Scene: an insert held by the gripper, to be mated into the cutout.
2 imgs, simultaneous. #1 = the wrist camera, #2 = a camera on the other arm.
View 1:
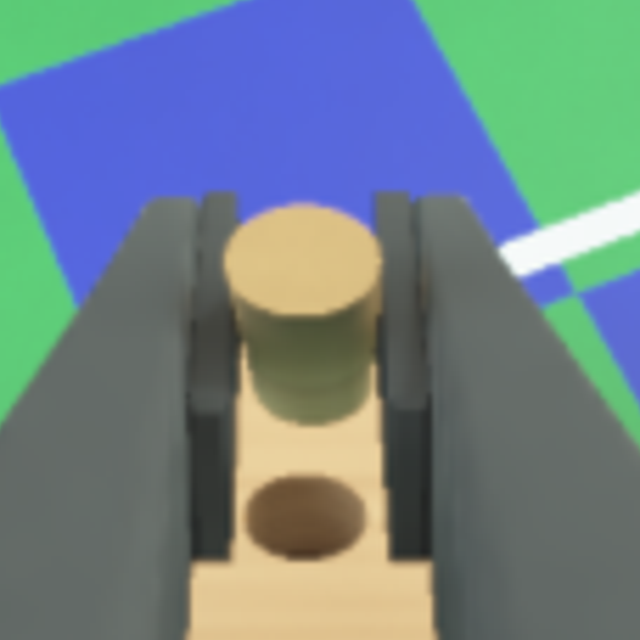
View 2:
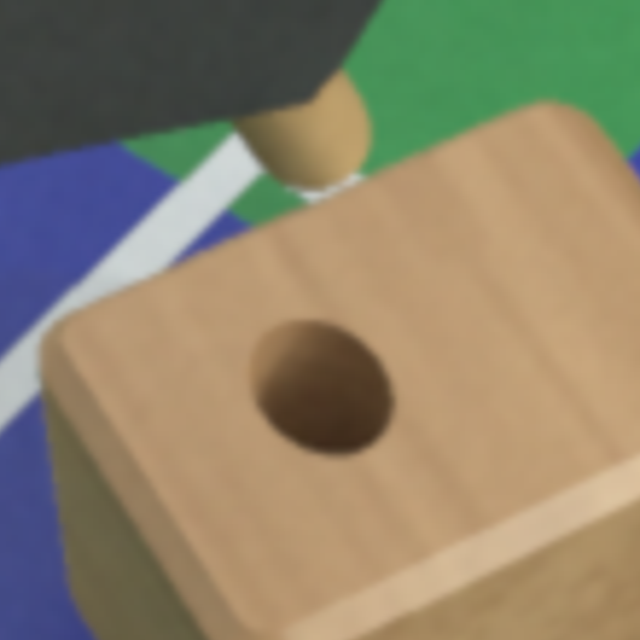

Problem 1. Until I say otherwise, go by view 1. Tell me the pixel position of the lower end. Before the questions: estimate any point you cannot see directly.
(312, 382)
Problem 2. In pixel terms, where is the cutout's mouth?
(305, 517)
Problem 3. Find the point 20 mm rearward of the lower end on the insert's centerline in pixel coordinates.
(308, 330)
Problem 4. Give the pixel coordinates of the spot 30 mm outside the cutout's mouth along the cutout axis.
(302, 326)
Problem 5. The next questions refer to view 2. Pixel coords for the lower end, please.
(304, 124)
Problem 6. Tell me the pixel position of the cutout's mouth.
(321, 387)
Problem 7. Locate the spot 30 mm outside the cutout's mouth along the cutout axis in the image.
(299, 14)
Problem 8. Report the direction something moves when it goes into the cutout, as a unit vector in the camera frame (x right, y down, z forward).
[0.00, 0.65, 0.76]
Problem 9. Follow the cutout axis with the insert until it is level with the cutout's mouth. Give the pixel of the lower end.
(320, 399)
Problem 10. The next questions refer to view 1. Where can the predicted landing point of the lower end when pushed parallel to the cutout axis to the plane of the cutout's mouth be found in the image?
(314, 522)
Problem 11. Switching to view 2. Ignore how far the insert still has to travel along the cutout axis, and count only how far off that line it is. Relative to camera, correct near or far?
Far
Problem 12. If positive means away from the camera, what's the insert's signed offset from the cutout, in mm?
-1 mm
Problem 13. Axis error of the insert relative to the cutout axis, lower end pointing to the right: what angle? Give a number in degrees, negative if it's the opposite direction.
16
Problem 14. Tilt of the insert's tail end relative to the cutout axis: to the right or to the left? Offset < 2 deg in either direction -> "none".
left
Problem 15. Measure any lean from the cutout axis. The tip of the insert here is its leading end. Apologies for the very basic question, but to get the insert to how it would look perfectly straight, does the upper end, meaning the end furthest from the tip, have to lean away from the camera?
Yes
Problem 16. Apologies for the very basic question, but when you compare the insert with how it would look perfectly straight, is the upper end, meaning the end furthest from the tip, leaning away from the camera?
No
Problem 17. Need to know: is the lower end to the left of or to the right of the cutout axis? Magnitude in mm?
0 mm
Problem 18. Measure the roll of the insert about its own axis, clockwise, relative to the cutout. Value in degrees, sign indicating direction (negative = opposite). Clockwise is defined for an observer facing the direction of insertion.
0
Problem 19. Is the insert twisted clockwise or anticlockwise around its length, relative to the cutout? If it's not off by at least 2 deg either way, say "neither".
neither
